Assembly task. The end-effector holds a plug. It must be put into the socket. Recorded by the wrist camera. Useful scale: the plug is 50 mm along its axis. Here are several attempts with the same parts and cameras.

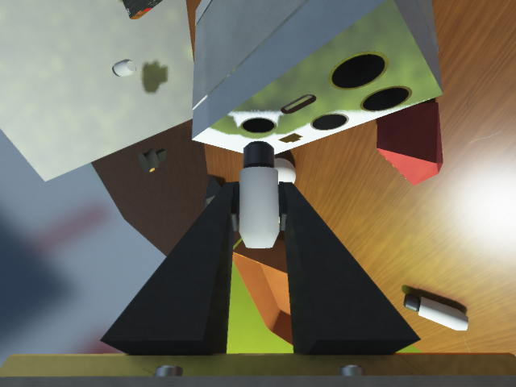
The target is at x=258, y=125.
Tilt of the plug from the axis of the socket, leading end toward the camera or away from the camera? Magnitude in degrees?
0°

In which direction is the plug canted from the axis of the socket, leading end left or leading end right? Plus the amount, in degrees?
0°

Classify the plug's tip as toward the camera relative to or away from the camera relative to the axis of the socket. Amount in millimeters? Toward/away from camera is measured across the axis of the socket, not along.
0.0 mm
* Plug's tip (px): x=258, y=145

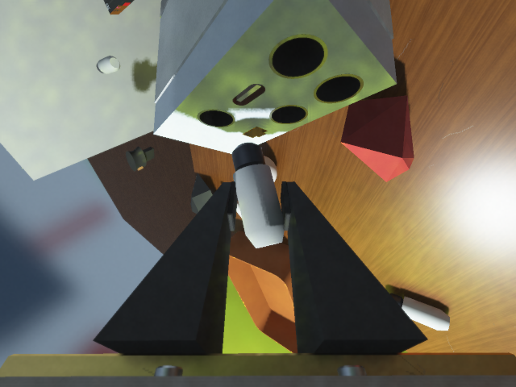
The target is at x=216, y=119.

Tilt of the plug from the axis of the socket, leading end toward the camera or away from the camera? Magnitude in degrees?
Away, 8°

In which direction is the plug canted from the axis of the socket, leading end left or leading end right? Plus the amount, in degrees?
Left, 12°

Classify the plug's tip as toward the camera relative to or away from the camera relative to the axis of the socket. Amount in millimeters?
Away, 4.8 mm
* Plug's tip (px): x=245, y=147

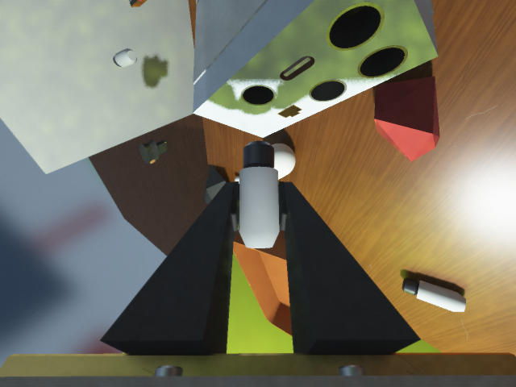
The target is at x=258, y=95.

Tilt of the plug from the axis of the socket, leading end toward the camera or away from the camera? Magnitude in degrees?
0°

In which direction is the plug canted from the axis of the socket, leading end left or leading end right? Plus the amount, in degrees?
0°

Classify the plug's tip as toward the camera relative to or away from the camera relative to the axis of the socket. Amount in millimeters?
Away, 0.3 mm
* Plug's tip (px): x=258, y=145
